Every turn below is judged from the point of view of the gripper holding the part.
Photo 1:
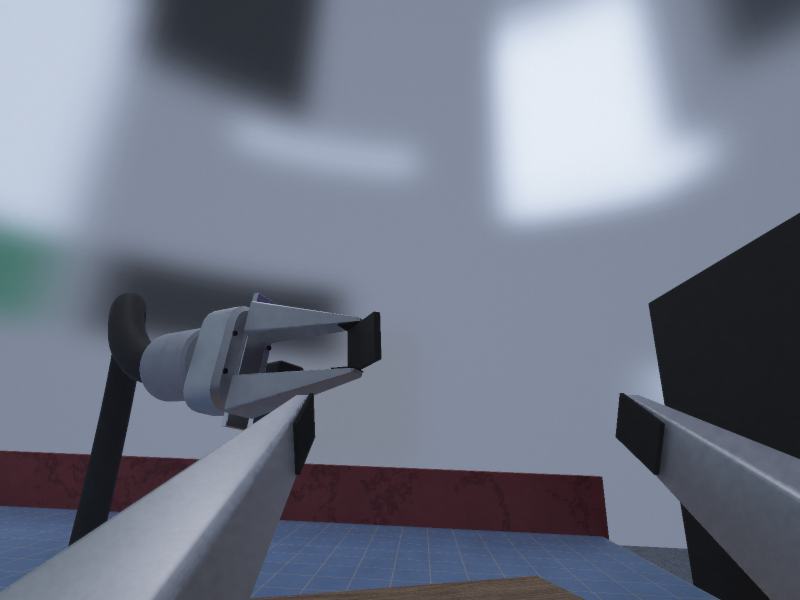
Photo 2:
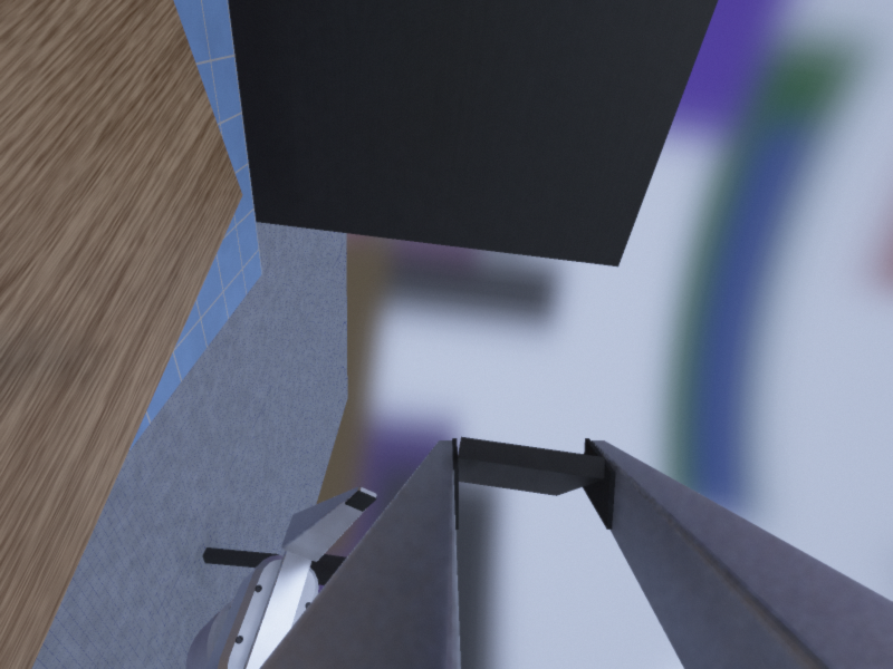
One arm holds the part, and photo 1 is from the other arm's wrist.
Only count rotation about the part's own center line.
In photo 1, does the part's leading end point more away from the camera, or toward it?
toward
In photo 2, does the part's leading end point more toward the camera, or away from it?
away
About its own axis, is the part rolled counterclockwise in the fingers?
no
